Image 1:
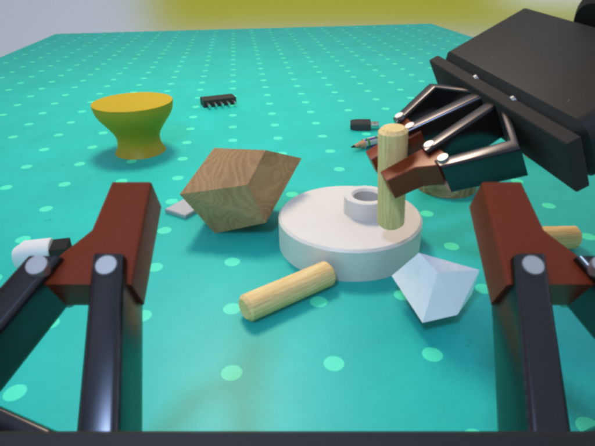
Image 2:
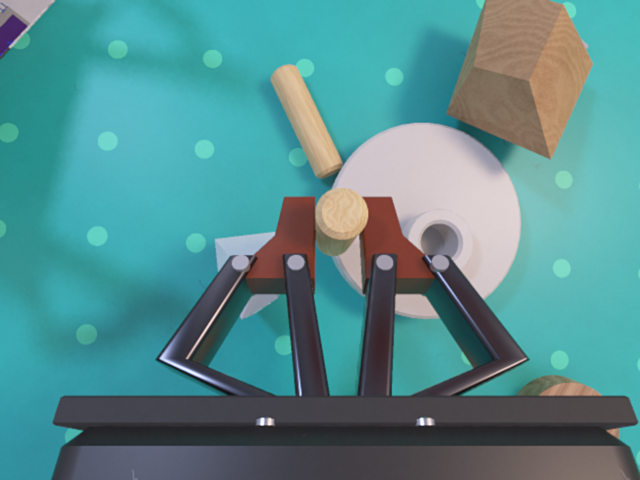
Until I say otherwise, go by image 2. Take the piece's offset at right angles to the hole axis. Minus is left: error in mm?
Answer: -45 mm
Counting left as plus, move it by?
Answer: -45 mm
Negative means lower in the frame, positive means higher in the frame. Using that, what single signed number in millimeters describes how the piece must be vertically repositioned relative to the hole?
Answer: -1 mm
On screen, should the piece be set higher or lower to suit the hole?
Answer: lower
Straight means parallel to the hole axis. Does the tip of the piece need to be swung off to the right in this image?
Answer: No.
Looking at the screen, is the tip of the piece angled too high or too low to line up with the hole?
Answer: Too low
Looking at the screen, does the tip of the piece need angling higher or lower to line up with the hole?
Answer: Higher
